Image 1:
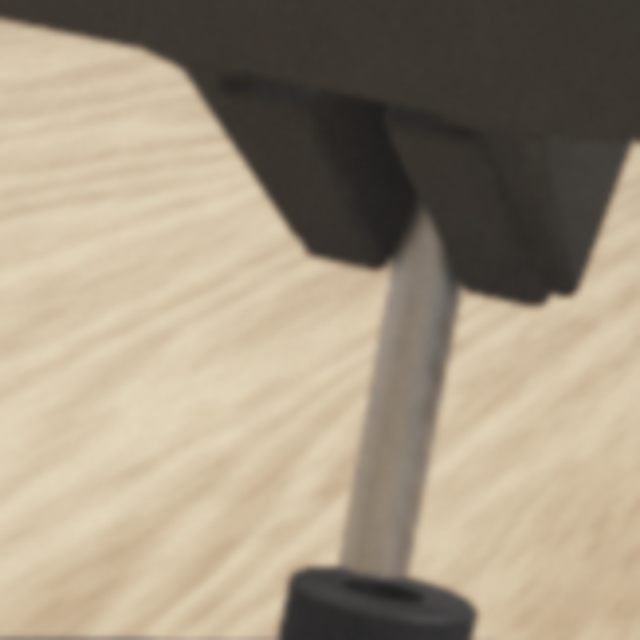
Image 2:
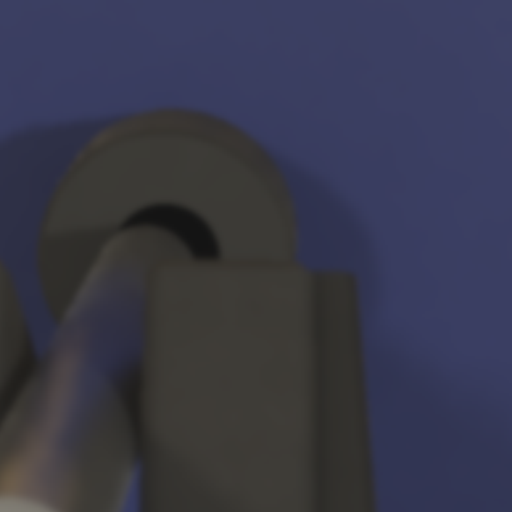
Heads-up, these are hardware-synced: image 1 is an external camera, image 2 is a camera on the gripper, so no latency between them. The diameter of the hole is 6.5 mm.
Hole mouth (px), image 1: [384, 590]
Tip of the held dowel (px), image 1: [373, 567]
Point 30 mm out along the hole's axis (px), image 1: [460, 218]
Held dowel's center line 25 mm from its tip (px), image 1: [431, 256]
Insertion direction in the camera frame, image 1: [-0.15, 0.95, 0.27]
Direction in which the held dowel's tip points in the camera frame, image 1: [-0.14, 0.95, 0.27]
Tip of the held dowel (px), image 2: [146, 276]
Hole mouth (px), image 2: [165, 258]
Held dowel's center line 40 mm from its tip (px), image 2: [67, 451]
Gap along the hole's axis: 1.7 mm
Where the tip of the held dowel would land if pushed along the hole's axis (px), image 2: [148, 270]
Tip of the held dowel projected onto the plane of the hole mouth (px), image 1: [369, 588]

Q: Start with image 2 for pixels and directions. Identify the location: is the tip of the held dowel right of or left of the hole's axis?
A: Left

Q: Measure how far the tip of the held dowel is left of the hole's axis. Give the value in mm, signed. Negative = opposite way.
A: 1.0

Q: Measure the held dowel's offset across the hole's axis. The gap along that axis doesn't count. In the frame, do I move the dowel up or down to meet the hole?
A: up

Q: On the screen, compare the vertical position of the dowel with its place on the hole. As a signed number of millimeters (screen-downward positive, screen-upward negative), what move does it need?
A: -0.7 mm
